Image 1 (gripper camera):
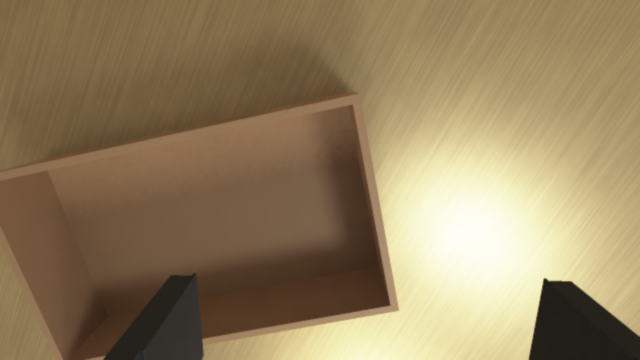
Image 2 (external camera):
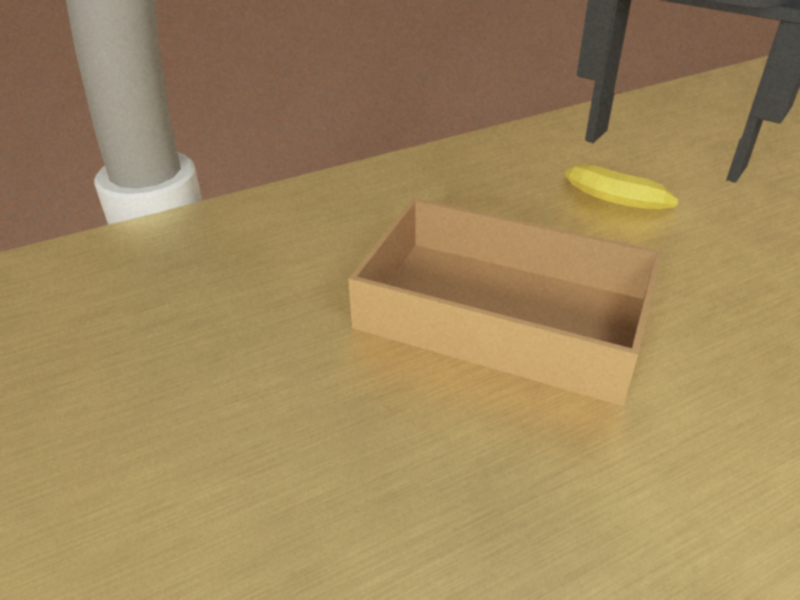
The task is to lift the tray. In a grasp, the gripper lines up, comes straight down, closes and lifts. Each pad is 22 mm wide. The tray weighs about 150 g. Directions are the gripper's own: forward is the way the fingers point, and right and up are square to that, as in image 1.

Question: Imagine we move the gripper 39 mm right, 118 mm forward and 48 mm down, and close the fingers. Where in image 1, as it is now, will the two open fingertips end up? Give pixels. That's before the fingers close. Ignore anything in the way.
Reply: [341, 262] and [475, 264]

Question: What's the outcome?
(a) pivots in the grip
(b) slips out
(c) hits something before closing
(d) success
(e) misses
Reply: d

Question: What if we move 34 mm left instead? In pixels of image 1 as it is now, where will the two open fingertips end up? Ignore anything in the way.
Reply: [55, 313] and [387, 318]

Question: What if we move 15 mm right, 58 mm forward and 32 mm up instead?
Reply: [288, 139] and [502, 141]

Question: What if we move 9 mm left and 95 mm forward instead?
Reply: [247, 193] and [407, 195]

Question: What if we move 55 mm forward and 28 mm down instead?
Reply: [251, 290] and [446, 293]

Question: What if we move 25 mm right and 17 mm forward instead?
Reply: [310, 278] and [592, 282]

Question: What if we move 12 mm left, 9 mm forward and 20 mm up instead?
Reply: [158, 219] and [479, 223]
